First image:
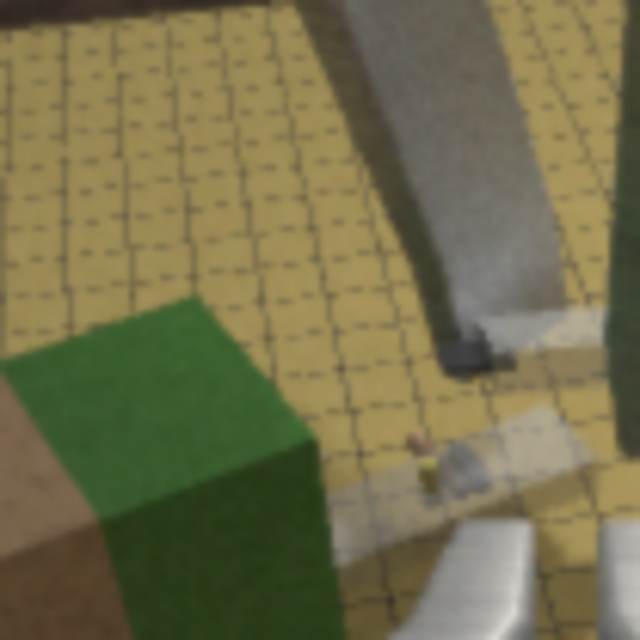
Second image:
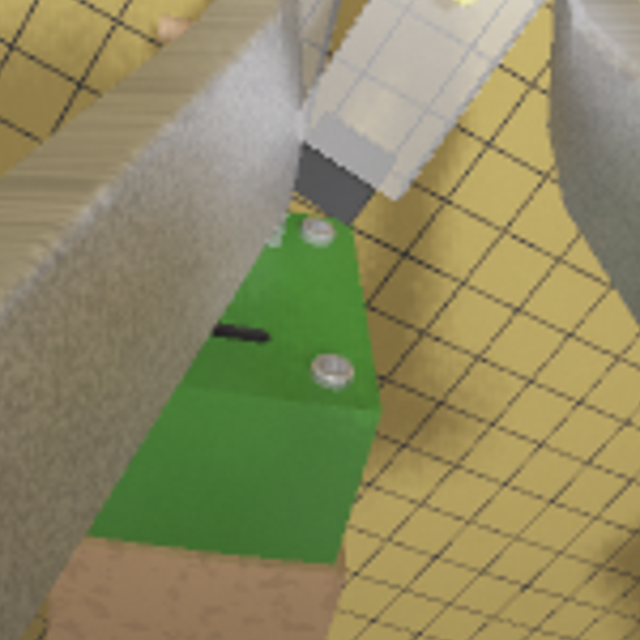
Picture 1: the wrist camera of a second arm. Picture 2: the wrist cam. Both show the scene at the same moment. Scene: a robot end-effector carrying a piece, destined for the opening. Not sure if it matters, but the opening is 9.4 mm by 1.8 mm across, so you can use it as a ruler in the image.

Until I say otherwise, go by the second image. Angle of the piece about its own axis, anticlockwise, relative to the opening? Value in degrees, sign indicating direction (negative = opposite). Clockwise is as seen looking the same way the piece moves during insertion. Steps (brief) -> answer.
Across its tip, its midline runs from (281, 180) to (348, 224)
Matched to the opening, that would run from (281, 184) to (348, 220)
So it's rolled about 16° clockwise
Answer: -16

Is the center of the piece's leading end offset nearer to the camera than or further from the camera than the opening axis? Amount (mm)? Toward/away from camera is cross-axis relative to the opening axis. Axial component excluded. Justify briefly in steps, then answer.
The second image: tip at (315, 202), opening at (228, 331)
The first image: tip at (439, 360), opening at (264, 432)
Let g be the gap along the axis, d the offset away from the second image's camera, and s the offset to the right in the second image
s ≈ 6.4 mm
In the second image it looks 15.2 mm out along the axis: 0.8 g + 0.59 d - 0.02 s = 15.2
In the first image it looks 23.9 mm out along the axis: 0.97 g - 0.14 d + 0.22 s = 23.9
Solving: g = 22.5 mm, d = -4.6 mm
Answer: Nearer, 4.6 mm

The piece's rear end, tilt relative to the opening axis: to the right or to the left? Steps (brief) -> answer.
Tip at (315, 202)
20 mm back along its center line: (420, 49)
If it were straight, that would be at (356, 29)
The difference has a component of 67.6 px to the right
At about 9.99 px/mm, that's 67.6 / 9.99 = 6.8 mm
Its rear end leans asin(6.8 / 20) = 20° that way, so its tip points to the left
Answer: Right

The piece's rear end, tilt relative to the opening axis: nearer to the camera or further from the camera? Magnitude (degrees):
Further, 6°
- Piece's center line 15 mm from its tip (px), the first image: (555, 350)
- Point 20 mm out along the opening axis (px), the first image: (403, 379)
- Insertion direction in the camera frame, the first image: [-0.84, 0.40, -0.36]
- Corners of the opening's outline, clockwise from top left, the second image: (190, 321), (266, 332), (266, 341), (190, 330)
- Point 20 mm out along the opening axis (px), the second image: (257, 188)
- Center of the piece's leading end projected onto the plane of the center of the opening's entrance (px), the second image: (276, 367)
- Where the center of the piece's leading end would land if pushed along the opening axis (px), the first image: (278, 421)
